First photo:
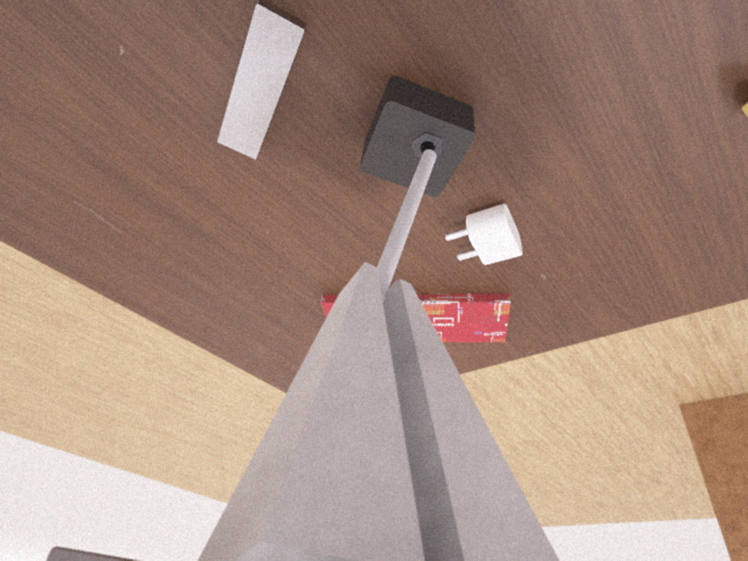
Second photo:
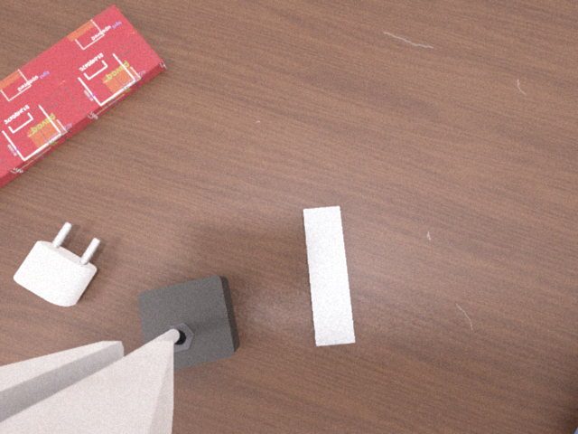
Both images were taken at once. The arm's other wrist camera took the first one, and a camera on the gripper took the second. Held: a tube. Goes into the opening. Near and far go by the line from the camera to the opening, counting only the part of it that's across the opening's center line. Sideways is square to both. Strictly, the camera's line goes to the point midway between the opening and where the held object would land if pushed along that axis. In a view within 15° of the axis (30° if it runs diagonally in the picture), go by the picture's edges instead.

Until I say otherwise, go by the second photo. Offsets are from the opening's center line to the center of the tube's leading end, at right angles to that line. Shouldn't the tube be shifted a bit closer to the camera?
Yes
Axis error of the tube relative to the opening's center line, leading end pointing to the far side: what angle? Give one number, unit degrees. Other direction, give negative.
11
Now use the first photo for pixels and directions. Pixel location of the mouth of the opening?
[427, 148]
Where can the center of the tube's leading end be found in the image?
[429, 155]
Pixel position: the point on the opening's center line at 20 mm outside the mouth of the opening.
[426, 175]
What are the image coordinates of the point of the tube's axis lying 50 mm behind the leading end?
[403, 224]
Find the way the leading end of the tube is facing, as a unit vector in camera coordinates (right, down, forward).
[0.28, -0.71, 0.65]
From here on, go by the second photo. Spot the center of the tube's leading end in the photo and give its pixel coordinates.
[172, 336]
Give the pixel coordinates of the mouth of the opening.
[178, 337]
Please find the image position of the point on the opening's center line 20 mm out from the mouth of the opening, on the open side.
[165, 344]
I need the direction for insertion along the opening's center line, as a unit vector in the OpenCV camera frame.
[0.00, 0.19, 0.98]
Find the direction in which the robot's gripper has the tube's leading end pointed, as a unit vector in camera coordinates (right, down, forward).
[-0.19, 0.23, 0.95]
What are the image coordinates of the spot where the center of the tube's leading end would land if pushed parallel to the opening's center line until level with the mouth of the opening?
[174, 335]
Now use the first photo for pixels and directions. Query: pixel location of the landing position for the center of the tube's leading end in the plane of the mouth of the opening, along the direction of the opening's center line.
[429, 152]
